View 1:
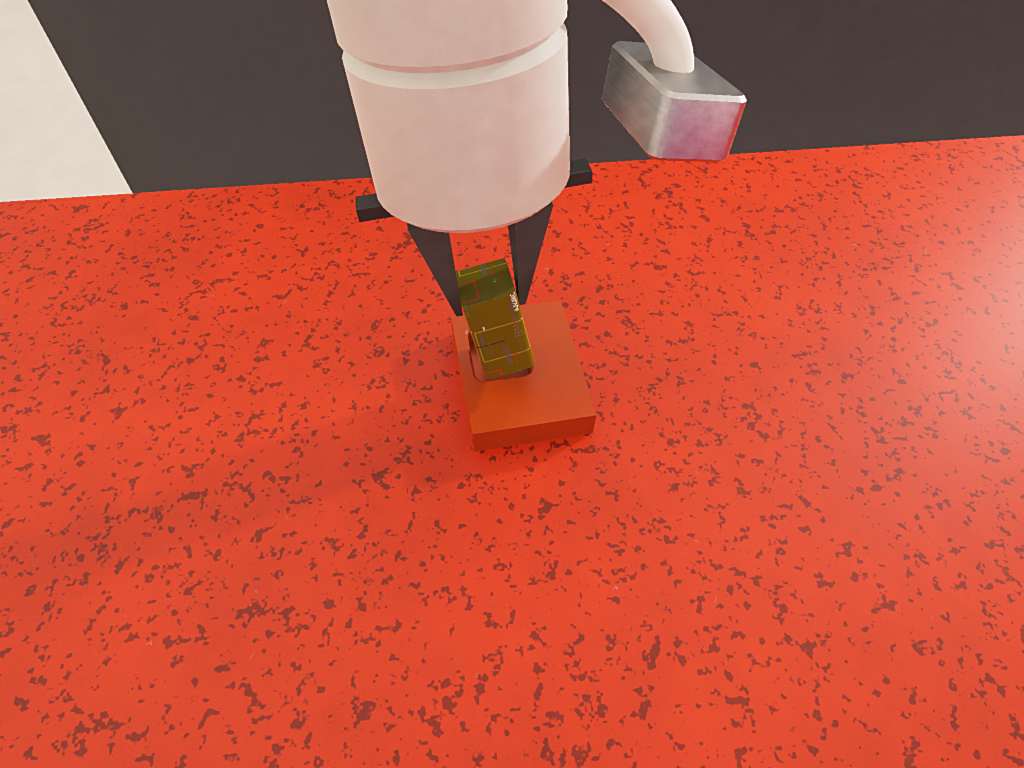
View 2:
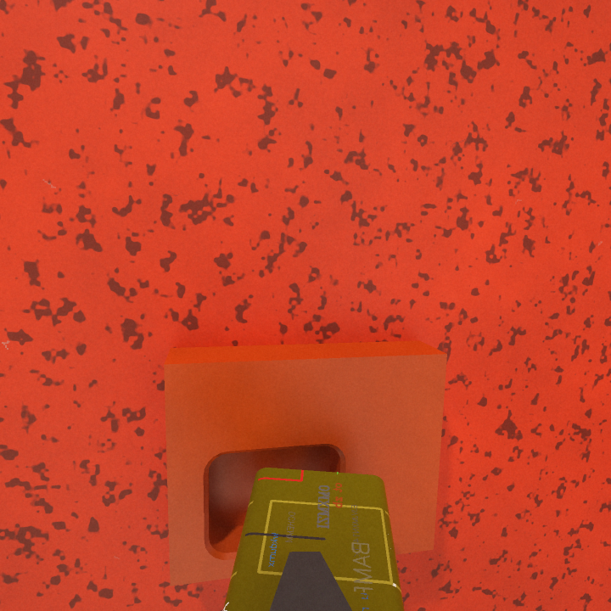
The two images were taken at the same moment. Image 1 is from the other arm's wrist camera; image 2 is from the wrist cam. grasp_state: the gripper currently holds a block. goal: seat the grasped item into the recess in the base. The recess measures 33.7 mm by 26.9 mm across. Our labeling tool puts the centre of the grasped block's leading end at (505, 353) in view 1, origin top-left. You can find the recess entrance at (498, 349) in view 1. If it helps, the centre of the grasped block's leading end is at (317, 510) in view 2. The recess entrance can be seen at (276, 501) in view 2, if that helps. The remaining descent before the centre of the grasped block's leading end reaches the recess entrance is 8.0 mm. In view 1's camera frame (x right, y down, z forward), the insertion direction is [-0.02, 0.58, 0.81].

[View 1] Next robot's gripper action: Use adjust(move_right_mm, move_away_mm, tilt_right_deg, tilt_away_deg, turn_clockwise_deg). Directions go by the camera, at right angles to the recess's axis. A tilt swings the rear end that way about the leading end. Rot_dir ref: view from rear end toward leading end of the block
adjust(-3.3, 8.3, 14, -13, 0)
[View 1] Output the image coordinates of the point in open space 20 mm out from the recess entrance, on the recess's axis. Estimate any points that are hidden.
(498, 322)
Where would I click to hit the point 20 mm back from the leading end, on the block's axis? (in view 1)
(495, 319)
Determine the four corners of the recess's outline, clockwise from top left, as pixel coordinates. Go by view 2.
(207, 457), (342, 446), (339, 541), (209, 558)
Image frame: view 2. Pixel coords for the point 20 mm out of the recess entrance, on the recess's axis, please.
(290, 558)
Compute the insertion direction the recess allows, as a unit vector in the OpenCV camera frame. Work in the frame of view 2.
[-0.21, -0.15, 0.97]
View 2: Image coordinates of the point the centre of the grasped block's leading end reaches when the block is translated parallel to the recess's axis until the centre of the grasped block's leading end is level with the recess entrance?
(310, 491)
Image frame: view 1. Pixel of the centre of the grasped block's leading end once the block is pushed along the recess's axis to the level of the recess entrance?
(505, 363)
